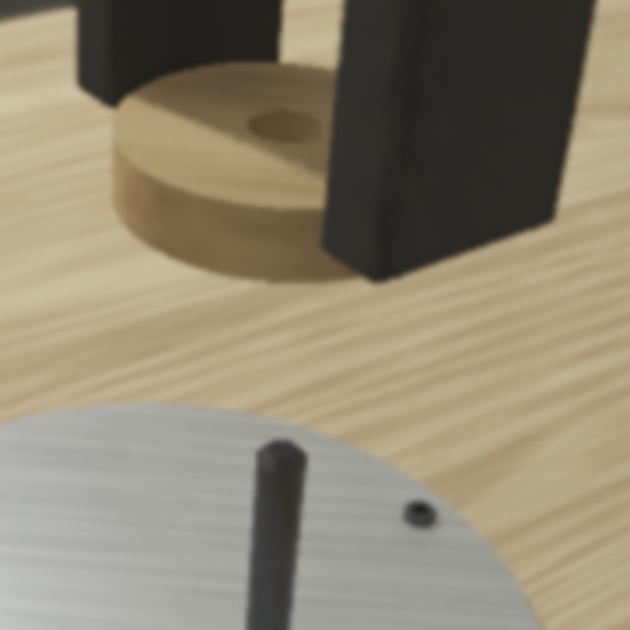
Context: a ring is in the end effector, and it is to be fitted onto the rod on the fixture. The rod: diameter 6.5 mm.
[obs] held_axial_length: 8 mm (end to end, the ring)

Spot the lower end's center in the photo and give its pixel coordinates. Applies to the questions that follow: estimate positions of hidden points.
(280,197)
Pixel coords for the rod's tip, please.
(282,447)
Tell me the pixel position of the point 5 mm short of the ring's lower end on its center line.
(283,154)
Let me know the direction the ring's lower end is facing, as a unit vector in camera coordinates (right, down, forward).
[-0.05, 0.73, 0.68]
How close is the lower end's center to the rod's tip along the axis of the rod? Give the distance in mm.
35.3 mm
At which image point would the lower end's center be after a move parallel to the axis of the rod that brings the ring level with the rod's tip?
(262,457)
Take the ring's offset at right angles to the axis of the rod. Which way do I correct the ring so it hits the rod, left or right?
right
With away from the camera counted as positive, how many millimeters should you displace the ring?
2.0 mm
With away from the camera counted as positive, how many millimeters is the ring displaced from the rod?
-2.0 mm
